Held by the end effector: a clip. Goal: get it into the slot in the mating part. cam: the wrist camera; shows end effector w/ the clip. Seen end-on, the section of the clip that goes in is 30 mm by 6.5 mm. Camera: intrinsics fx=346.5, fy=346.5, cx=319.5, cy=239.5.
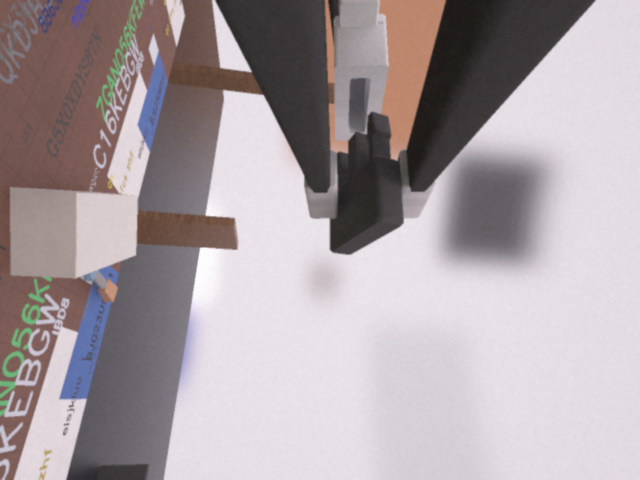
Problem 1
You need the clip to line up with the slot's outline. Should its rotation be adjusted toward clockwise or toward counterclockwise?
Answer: It should be adjusted toward counterclockwise.
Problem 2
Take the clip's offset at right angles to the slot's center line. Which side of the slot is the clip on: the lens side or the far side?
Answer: the lens side
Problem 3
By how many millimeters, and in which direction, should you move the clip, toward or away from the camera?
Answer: 8 mm away from the camera
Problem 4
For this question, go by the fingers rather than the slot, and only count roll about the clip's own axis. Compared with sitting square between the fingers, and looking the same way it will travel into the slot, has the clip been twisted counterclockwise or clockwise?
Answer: clockwise
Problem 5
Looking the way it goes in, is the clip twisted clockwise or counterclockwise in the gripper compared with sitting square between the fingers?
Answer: It's twisted clockwise in the gripper.
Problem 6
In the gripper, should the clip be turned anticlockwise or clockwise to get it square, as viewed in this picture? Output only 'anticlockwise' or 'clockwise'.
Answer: anticlockwise
